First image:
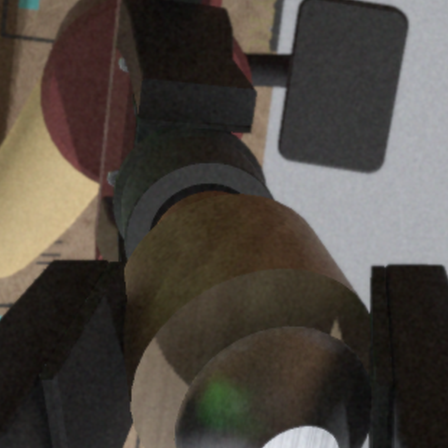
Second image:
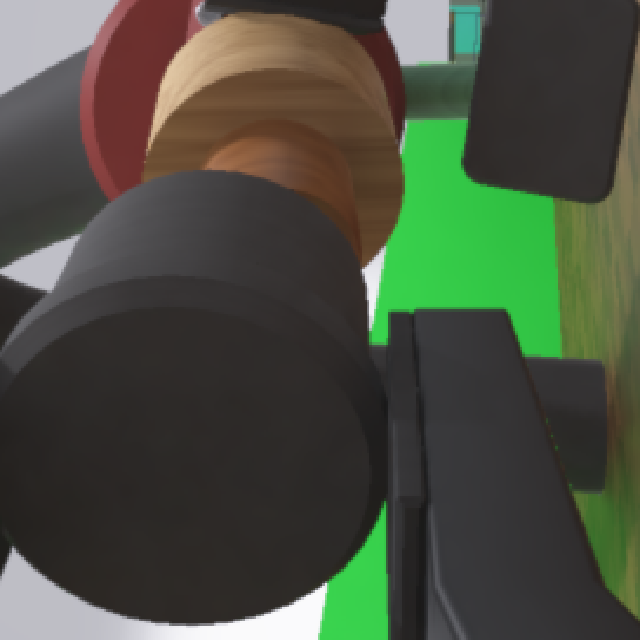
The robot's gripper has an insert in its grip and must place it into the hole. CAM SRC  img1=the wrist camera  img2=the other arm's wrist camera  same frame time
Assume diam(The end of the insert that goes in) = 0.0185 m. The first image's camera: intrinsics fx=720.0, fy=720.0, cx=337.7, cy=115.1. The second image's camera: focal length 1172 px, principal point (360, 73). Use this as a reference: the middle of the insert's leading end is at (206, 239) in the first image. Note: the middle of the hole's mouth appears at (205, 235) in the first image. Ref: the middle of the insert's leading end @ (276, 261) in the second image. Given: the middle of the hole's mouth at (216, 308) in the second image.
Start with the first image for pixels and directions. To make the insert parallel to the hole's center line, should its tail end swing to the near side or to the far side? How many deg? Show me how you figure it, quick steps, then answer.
If it were straight, the insert would be seen about 25° from end-on
It's seen about 30° from end-on
Its tail end leans 30 - 25 = 5° to the far side, so its leading end points to the near side
Answer: near side, 5 deg
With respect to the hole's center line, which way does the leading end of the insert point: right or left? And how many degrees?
left, 1 deg
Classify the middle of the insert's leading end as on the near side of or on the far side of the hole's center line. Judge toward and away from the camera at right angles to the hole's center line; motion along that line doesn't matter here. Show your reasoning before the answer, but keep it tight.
The first image: leading end at (206, 239), hole at (205, 235)
The second image: leading end at (276, 261), hole at (216, 308)
Let g be the gap along the axis, d the offset away from the first image's camera, and s the offset to the right in the first image
s ≈ 0.0 mm
In the first image it looks 0.7 mm out along the axis: 0.41 g + 0.91 d = 0.7
In the second image it looks 5.1 mm across the axis (right is positive): -0.98 d + 0.2 s = 5.1
Solving: g = 13.3 mm, d = -5.2 mm
Answer: near side
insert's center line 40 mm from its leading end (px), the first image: (268, 397)
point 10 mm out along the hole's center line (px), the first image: (213, 257)
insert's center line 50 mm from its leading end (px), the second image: (272, 80)
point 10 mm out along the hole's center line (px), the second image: (227, 257)
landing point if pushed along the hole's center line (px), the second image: (266, 328)
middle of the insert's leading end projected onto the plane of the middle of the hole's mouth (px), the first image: (196, 210)
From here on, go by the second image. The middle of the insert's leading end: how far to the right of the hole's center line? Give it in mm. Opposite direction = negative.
5.1
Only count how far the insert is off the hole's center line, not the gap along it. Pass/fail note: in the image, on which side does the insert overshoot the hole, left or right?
Right
